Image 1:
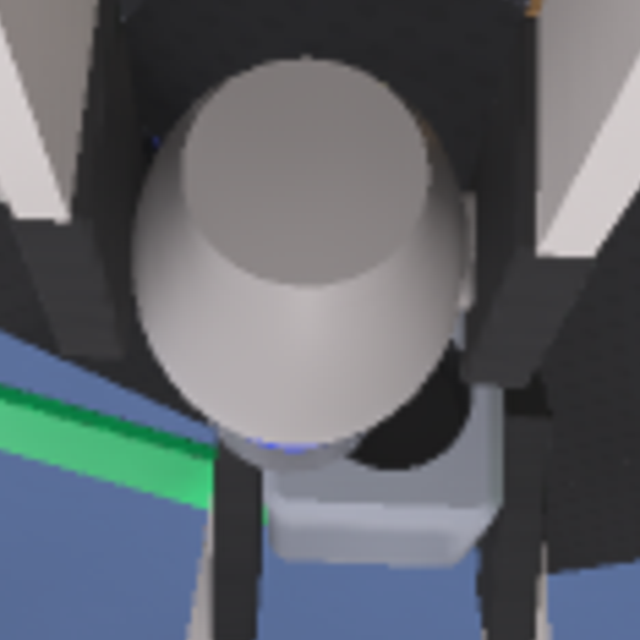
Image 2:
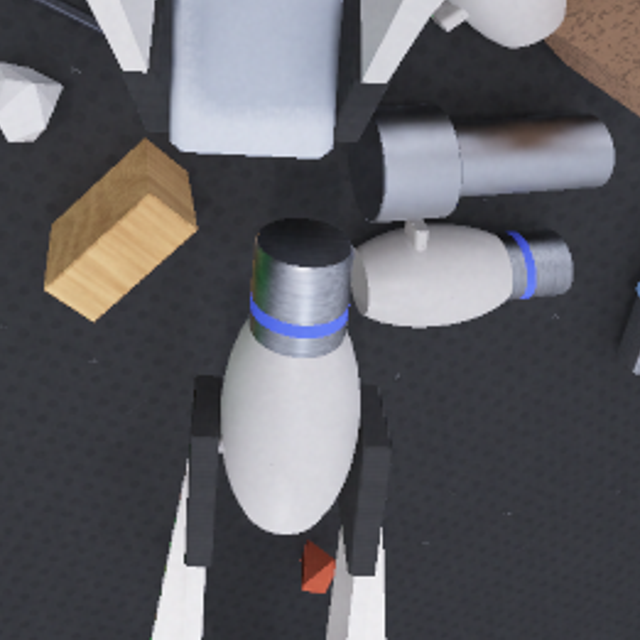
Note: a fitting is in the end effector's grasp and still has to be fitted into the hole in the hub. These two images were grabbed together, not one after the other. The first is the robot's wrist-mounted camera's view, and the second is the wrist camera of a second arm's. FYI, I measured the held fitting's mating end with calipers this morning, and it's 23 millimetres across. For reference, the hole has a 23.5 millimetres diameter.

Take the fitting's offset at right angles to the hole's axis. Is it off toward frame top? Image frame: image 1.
No
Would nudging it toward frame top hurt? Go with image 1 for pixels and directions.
No
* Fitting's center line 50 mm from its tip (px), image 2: (288, 420)
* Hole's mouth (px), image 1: (391, 389)
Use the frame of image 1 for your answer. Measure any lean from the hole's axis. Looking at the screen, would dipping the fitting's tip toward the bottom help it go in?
No
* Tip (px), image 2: (304, 241)
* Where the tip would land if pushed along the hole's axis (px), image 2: (310, 140)
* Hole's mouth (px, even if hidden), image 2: (247, 128)
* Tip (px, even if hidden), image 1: (290, 386)
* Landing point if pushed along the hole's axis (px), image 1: (291, 424)
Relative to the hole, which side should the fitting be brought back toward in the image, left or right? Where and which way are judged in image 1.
Right
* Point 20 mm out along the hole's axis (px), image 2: (244, 208)
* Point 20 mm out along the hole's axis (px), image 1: (399, 356)
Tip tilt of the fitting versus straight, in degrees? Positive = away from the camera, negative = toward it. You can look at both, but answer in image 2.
-2°
